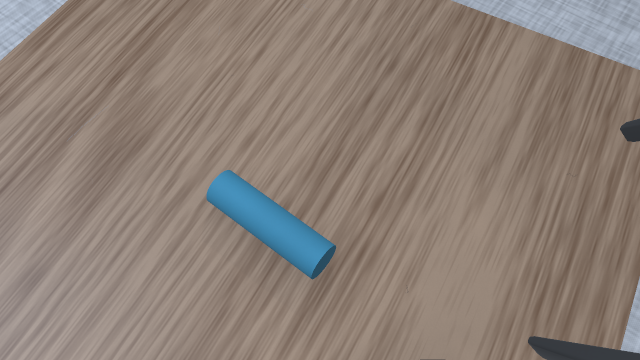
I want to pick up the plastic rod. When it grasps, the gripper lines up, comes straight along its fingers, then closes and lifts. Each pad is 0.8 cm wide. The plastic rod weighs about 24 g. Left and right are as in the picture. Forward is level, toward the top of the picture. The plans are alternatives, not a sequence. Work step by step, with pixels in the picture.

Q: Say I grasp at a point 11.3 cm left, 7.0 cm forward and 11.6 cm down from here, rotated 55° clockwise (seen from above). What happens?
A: Open fingertips: (180, 204) and (328, 199)
Their height above the table: 1.9 cm
Way in: clear.
The fingers overlap it by 0.7 cm from their tips.
They meet a corner or a slope.
That's too steep for friction to hold.
Answer: It slips out of the fingers as they lift.

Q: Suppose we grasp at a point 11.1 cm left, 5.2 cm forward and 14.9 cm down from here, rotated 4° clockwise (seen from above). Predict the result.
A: Open fingertips: (214, 311) and (303, 206)
Their height above the table: -1.4 cm
Way in: a finger hits the table at (326, 208).
Answer: A finger hits the table on the way in.
